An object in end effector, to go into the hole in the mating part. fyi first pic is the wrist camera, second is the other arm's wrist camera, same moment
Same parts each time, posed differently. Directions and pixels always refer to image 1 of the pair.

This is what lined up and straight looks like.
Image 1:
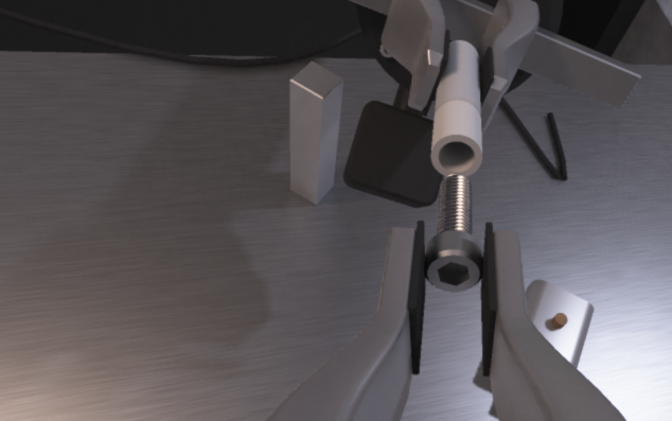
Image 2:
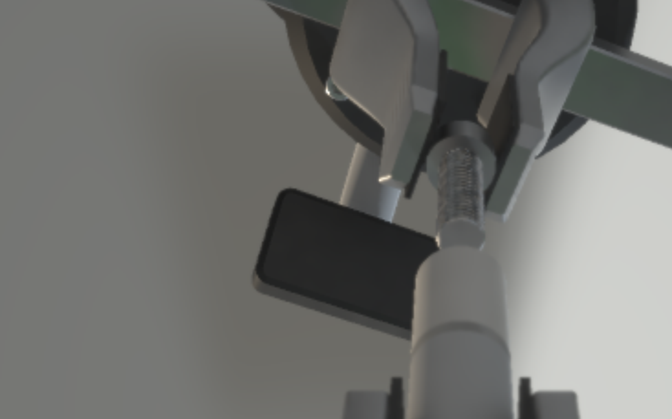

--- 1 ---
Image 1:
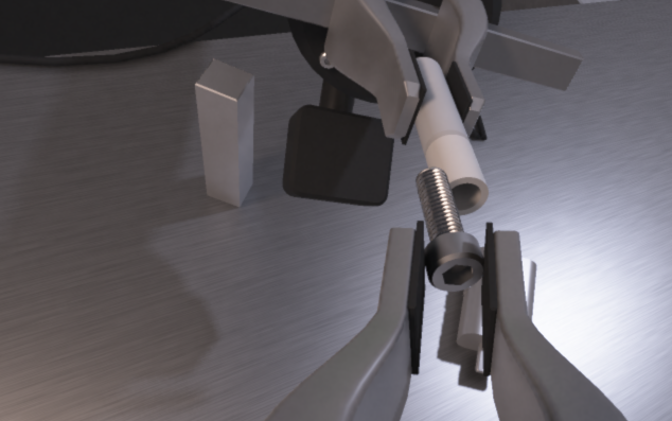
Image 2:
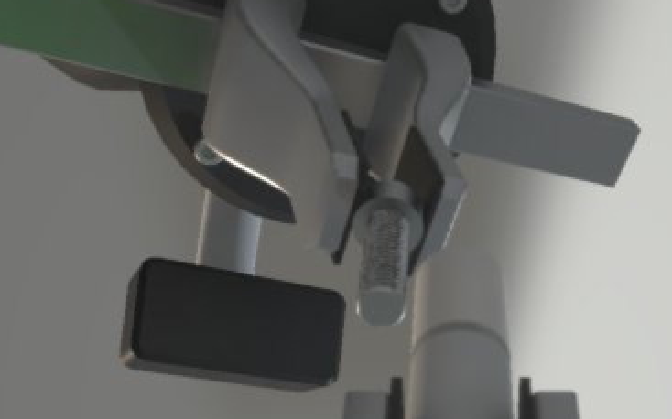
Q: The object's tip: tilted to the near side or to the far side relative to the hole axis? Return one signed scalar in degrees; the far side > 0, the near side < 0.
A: 0.3
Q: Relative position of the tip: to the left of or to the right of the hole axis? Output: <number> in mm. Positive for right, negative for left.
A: -5
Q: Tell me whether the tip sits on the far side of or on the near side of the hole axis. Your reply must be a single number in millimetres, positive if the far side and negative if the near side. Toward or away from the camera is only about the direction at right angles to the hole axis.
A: -10
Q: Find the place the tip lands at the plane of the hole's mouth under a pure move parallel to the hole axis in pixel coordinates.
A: (428, 169)
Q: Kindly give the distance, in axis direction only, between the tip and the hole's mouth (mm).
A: 3

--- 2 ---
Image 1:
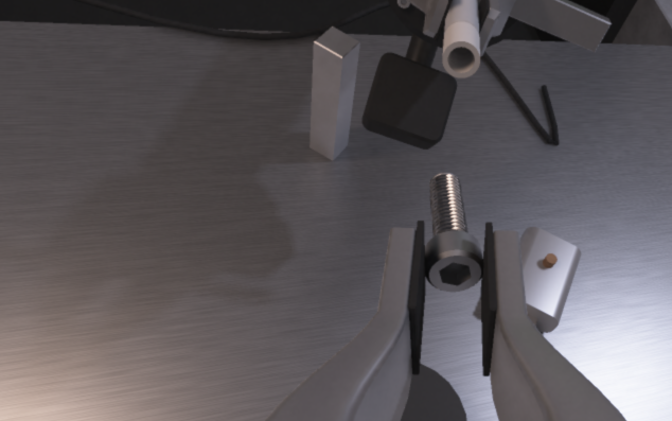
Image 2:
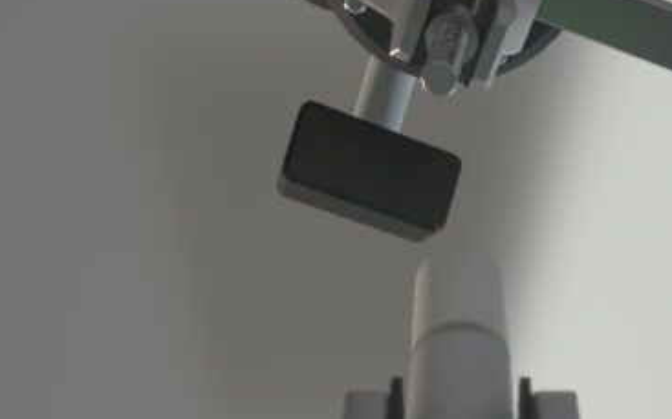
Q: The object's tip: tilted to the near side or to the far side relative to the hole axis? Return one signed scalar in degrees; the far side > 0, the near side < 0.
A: -0.7
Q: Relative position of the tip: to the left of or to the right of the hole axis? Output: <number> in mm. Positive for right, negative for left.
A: -3
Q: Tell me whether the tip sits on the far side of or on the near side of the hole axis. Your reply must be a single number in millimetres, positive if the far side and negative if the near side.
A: -3
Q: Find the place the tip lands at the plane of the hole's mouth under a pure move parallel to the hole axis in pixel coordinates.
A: (451, 50)
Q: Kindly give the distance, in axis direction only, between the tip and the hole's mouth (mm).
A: 60

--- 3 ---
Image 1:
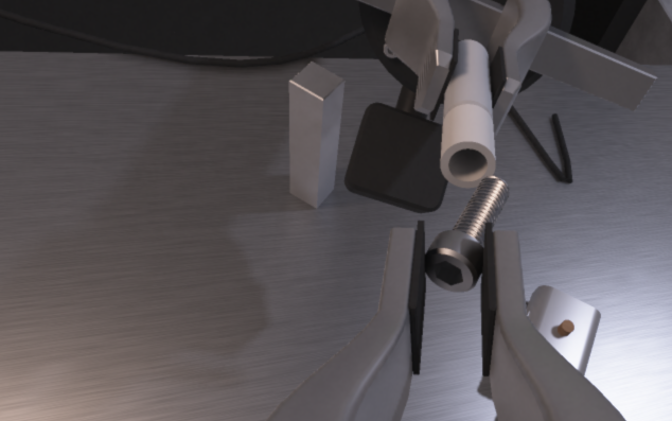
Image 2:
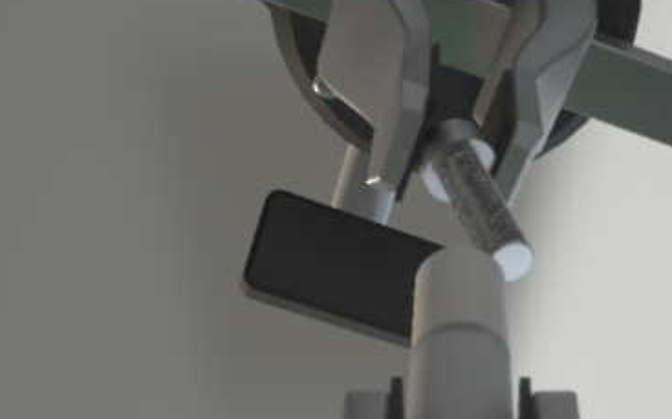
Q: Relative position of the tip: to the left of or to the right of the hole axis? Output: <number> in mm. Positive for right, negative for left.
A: 5
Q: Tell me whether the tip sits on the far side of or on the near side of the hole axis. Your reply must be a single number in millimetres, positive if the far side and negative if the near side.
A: 3
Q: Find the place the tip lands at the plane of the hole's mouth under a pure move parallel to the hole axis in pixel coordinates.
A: (494, 179)
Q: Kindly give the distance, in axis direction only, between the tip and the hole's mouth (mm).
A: 3

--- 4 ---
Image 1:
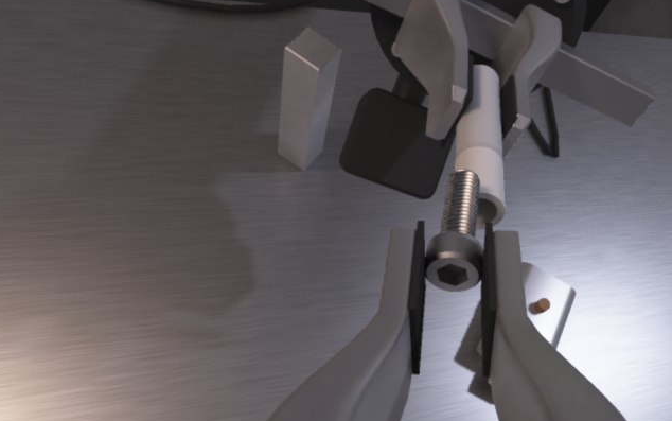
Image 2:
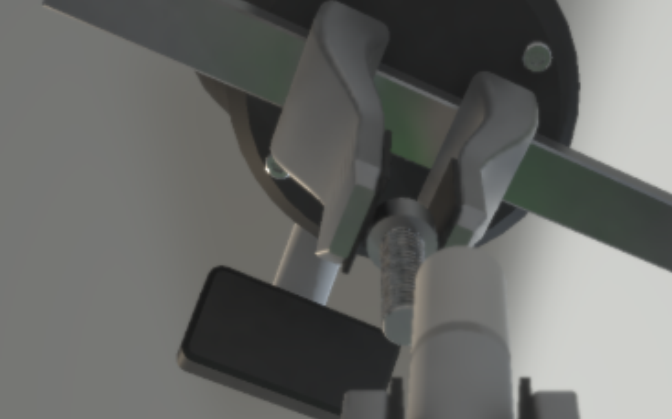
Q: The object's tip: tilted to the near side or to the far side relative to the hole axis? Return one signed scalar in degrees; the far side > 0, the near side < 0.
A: 2.6
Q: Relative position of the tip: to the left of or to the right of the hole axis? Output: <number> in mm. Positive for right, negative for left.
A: -3
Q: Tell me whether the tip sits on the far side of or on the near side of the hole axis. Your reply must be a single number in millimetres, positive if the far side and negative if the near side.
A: -8
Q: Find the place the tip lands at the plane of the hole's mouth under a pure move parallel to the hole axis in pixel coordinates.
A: (464, 178)
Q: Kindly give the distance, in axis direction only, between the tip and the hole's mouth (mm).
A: 1

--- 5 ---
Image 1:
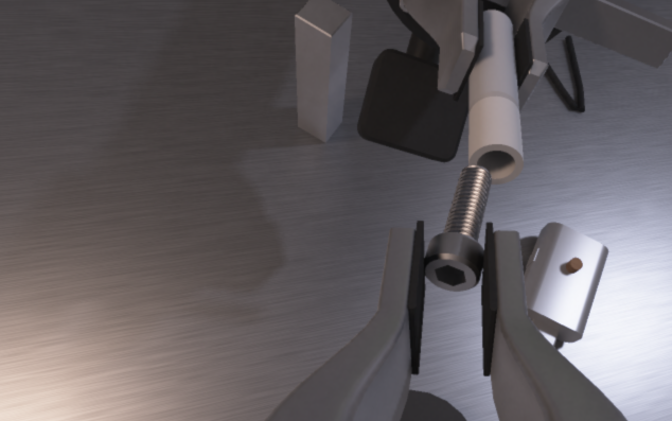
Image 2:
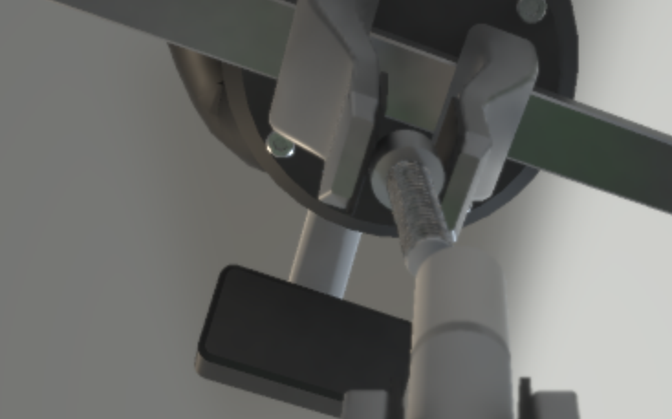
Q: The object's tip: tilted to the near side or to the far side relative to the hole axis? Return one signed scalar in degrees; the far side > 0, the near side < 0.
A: 2.9
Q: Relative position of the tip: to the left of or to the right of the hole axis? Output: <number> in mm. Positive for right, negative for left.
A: -4
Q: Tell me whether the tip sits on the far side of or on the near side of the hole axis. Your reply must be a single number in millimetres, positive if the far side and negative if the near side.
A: 0
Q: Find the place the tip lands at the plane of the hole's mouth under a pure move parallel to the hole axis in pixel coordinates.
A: (476, 164)
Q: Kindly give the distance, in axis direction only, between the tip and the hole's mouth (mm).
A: 3
